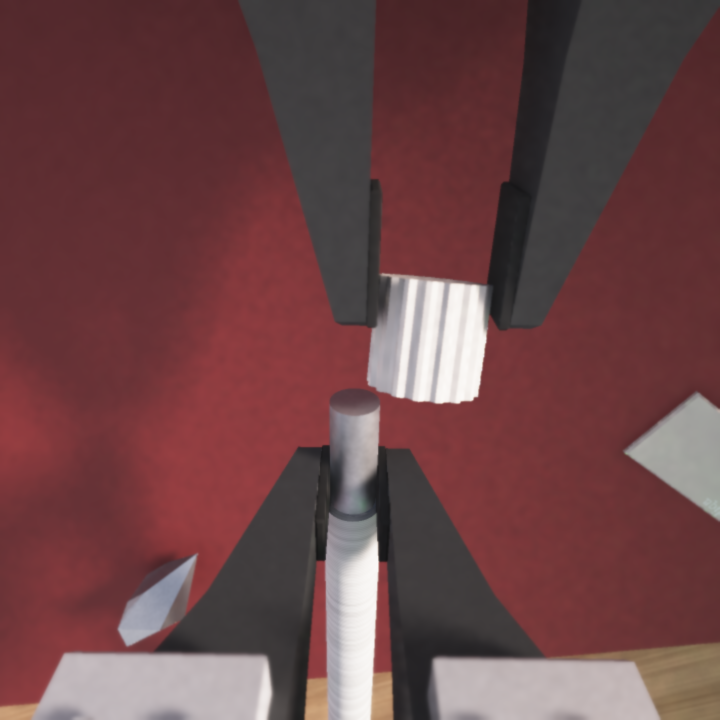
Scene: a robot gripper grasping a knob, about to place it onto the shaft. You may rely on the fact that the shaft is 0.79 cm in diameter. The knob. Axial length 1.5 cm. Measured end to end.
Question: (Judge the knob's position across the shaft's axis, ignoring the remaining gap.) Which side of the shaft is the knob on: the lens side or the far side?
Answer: the lens side
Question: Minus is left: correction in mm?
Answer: -10 mm
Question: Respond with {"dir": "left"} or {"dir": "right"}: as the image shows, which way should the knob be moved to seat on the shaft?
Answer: {"dir": "left"}
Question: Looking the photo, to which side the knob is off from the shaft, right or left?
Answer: Right
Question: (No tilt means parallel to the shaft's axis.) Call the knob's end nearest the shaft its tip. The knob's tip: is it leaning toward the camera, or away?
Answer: toward
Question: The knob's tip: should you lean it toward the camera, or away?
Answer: away
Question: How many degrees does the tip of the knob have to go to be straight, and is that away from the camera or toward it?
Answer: 17°, away from the camera
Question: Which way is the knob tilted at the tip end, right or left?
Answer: Left
